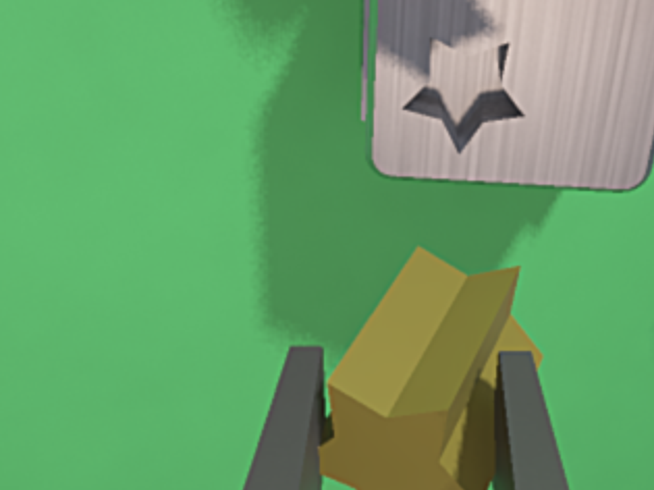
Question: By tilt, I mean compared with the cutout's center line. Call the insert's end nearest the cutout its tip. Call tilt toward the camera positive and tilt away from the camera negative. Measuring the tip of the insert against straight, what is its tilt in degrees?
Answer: -2°
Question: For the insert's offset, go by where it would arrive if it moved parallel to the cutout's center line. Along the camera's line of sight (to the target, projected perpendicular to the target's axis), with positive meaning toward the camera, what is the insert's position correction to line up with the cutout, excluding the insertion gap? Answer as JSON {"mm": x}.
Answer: {"mm": 2.2}
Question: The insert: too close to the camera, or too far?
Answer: Too far
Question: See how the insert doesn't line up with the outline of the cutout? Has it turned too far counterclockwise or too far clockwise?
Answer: counterclockwise
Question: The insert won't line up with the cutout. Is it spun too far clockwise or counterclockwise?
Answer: It's spun 2° too far counterclockwise.
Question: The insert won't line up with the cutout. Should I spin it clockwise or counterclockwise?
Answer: Spin it 2° clockwise.
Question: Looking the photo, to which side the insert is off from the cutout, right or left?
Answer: Left
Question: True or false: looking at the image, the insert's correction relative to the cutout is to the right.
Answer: True
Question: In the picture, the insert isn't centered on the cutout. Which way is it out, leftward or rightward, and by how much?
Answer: Leftward, 2.1 mm
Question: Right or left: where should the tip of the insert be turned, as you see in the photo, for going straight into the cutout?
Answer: left
